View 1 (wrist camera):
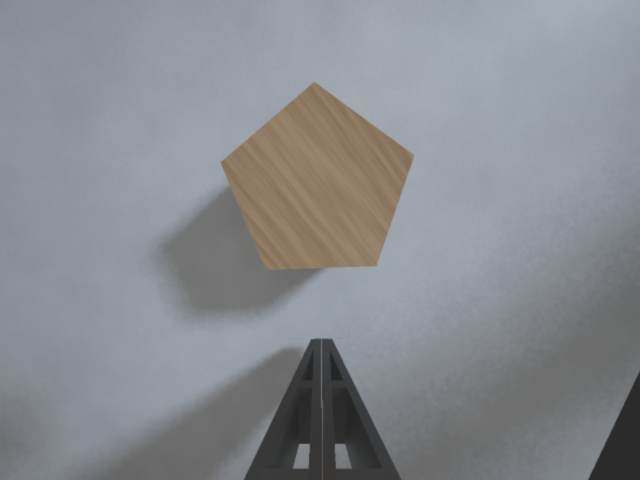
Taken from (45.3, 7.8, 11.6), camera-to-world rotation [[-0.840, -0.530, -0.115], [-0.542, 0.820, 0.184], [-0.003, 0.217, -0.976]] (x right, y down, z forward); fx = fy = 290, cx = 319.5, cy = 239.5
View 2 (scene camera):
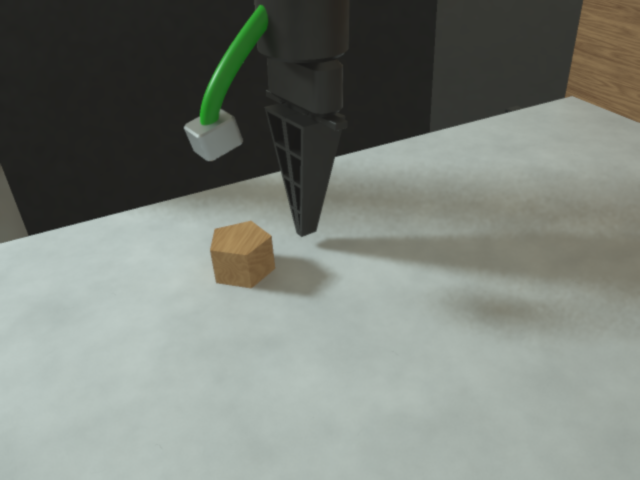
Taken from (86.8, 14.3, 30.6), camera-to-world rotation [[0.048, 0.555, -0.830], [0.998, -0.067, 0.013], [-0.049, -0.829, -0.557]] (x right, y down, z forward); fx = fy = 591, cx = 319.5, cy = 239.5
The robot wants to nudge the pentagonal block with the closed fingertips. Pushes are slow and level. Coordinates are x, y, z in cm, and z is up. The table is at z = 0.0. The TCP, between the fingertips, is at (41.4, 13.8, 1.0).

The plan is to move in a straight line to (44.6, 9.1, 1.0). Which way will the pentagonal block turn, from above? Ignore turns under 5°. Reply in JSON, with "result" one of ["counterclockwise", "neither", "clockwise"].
{"result": "neither"}

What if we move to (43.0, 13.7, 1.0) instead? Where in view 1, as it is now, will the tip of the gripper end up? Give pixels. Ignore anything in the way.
(288, 335)

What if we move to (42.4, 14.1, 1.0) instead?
(296, 349)
